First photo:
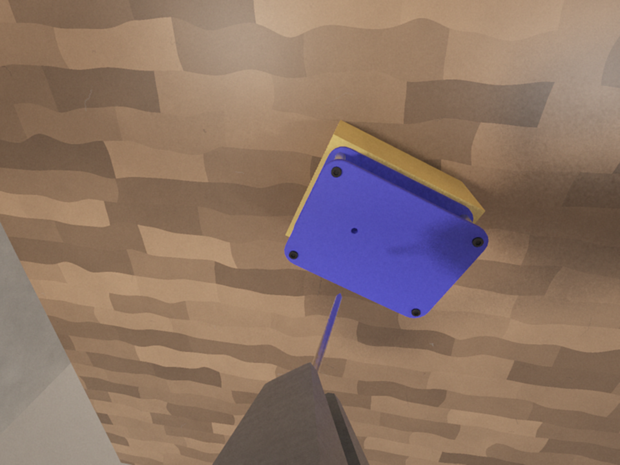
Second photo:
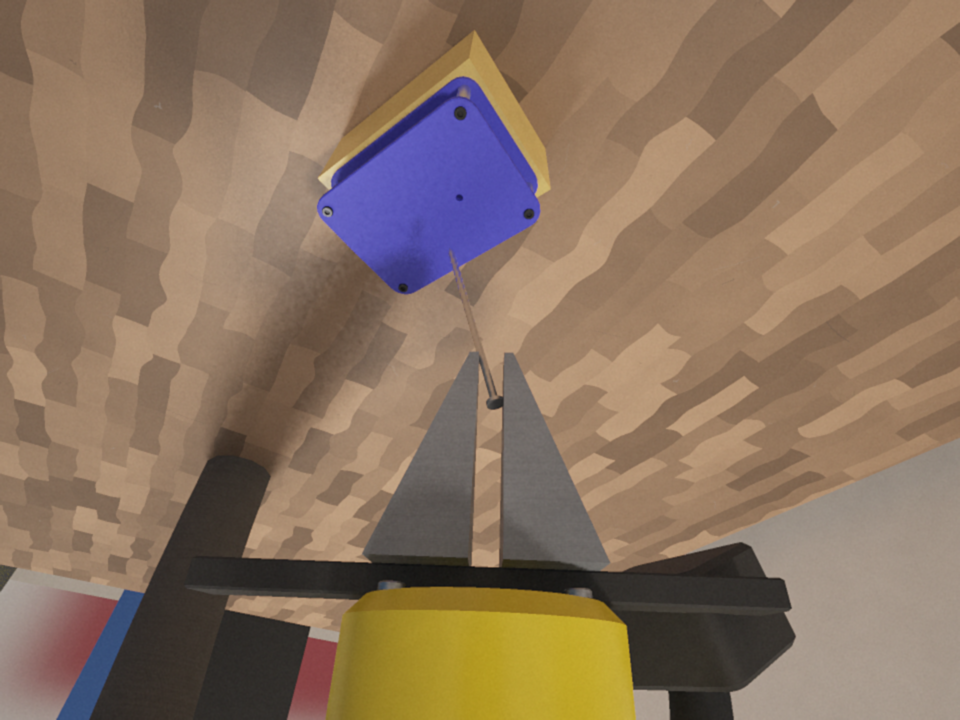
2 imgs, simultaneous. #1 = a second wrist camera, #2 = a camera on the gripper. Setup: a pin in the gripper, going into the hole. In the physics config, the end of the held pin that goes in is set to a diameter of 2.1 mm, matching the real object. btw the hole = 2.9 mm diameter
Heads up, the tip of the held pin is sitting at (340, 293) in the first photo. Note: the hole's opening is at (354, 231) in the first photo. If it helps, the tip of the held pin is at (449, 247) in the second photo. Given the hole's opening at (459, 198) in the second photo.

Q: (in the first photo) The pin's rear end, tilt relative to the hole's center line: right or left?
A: left

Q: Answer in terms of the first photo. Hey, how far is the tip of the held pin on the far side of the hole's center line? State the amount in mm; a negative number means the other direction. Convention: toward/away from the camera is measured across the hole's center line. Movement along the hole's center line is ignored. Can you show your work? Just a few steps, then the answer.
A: The first photo: tip at (340, 293), hole at (354, 231)
The second photo: tip at (449, 247), hole at (459, 198)
Let g be the gap along the axis, d the offset away from the first photo's camera, and s the offset to the right in the first photo
s ≈ -3.3 mm
In the first photo it looks 21.5 mm out along the axis: 0.47 g + 0.88 d + 0.02 s = 21.5
In the second photo it looks 16.0 mm out along the axis: 0.47 g - 0.34 d + 0.82 s = 16.0
Solving: g = 41.5 mm, d = 2.3 mm
=> 2.3

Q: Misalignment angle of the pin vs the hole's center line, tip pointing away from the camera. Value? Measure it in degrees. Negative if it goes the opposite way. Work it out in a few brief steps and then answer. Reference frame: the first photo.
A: Tip at (340, 293)
30 mm back along its center line: (323, 343)
If it were straight, that would be at (331, 368)
The difference has a component of 19.9 px toward the camera
At about 2.73 px/mm, that's 19.9 / 2.73 = 7.3 mm
Its rear end leans asin(7.3 / 30) = 14° that way, so its tip points away from the camera
=> 14
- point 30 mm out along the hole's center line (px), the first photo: (351, 269)
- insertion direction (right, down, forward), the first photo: [0.15, -0.47, 0.87]
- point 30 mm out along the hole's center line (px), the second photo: (453, 239)
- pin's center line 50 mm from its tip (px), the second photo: (482, 359)
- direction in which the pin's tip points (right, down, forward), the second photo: [-0.22, -0.73, 0.64]
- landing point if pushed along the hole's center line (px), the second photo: (458, 188)
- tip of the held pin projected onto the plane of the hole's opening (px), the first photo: (346, 234)
